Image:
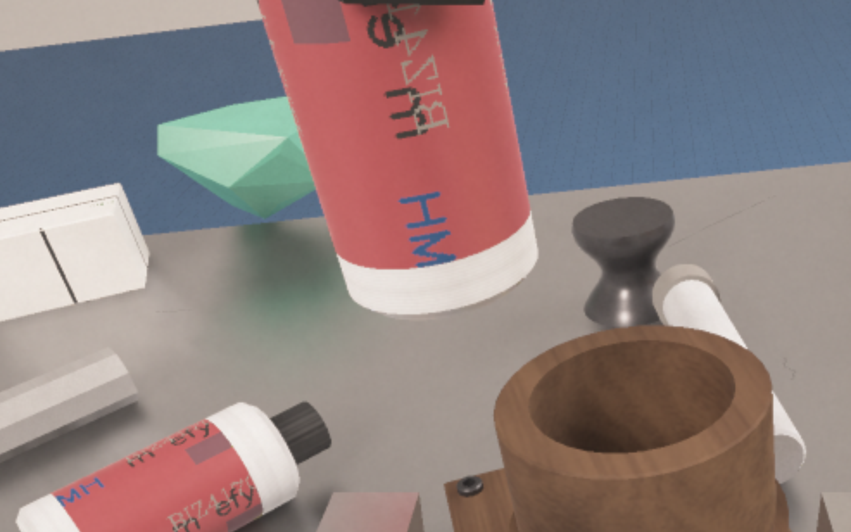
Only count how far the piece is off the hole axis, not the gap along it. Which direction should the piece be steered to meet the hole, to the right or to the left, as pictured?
It should be steered to the right.
